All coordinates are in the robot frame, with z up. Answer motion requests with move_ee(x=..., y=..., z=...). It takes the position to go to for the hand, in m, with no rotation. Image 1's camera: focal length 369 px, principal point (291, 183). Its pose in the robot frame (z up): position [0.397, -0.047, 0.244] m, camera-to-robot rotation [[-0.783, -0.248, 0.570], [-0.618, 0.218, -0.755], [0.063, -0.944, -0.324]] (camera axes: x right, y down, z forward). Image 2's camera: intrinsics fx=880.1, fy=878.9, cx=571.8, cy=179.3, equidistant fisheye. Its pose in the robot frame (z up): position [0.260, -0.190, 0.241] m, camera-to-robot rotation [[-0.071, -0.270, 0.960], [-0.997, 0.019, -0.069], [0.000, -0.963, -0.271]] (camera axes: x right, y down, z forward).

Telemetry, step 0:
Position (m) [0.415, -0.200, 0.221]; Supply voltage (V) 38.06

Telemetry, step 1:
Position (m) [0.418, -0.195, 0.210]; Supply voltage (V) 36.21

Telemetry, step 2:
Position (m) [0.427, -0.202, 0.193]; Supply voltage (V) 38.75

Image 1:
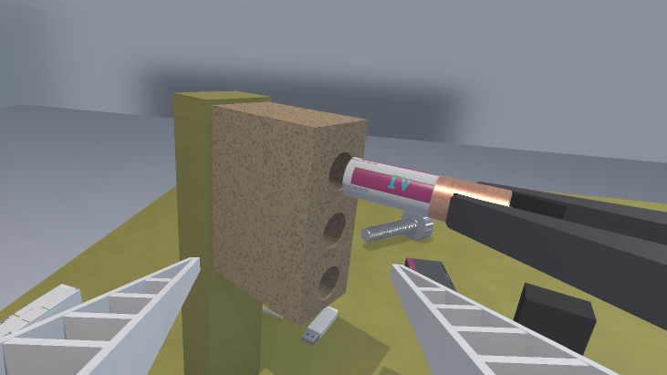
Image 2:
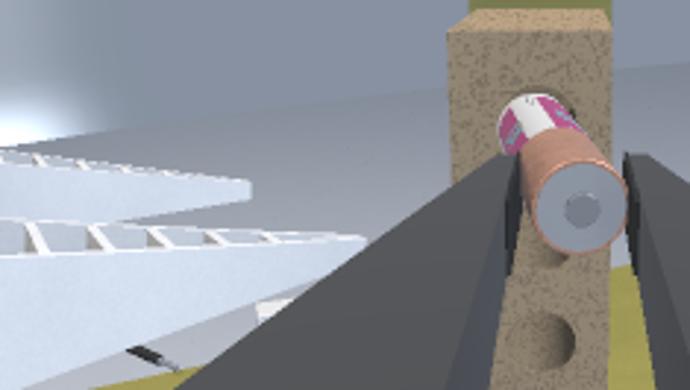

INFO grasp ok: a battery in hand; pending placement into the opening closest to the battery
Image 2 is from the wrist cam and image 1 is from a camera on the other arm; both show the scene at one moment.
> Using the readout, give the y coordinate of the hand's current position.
-0.202 m
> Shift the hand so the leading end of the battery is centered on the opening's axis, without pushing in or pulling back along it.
move_ee(x=0.427, y=-0.203, z=0.193)
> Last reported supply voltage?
38.75 V
